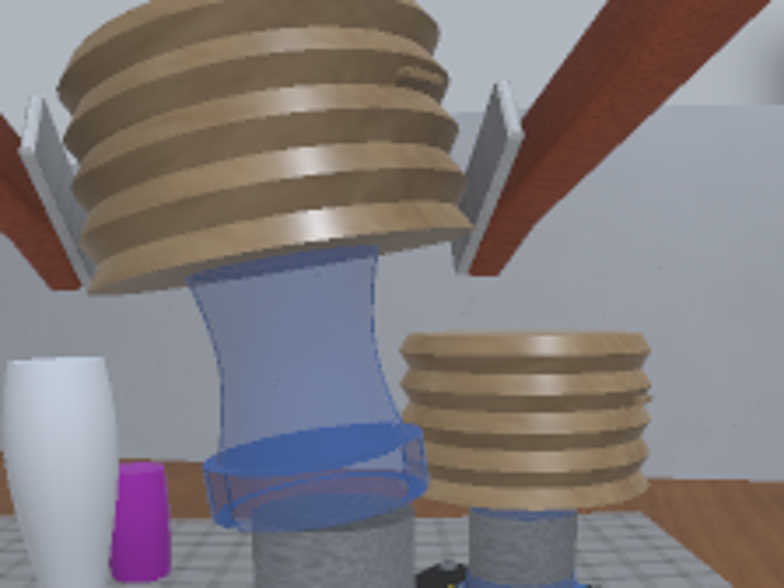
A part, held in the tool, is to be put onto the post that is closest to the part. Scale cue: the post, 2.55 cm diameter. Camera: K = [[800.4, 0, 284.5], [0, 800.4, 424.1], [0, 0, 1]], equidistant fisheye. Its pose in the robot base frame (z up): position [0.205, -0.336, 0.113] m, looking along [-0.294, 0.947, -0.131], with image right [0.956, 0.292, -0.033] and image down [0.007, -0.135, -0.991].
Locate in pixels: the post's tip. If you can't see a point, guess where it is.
(332, 510)
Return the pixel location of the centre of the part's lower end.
(320, 499)
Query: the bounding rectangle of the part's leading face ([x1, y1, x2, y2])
[212, 471, 428, 533]
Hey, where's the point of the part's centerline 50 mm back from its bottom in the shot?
(266, 171)
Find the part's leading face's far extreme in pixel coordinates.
(320, 476)
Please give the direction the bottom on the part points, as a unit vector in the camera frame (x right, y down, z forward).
[0.16, 0.98, 0.14]
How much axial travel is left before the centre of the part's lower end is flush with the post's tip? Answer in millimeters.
2.3 mm
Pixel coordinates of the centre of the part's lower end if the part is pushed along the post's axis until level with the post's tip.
(320, 513)
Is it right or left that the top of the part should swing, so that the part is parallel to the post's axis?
Right
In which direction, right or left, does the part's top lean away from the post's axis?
Left
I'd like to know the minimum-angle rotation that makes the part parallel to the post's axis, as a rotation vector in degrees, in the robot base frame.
[-3, 7, 0]
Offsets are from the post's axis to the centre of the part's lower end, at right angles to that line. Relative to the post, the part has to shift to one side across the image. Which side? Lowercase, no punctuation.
right
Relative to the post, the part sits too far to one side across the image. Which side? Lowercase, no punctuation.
left
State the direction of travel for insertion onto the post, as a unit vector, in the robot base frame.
[0.00, 0.00, -1.00]
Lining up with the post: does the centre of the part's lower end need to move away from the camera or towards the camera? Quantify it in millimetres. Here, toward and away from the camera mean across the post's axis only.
Can't tell exactly from this view: probably between 4.0 mm towards and 6.0 mm away. I'd look again from closer, or from another side.
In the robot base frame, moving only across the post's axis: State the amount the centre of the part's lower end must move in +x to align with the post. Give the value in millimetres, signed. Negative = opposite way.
1.4
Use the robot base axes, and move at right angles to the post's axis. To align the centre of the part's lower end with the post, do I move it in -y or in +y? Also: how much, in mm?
+y, 2.2 mm
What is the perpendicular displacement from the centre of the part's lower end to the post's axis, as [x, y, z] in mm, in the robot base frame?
[1.4, 2.2, 0.0]
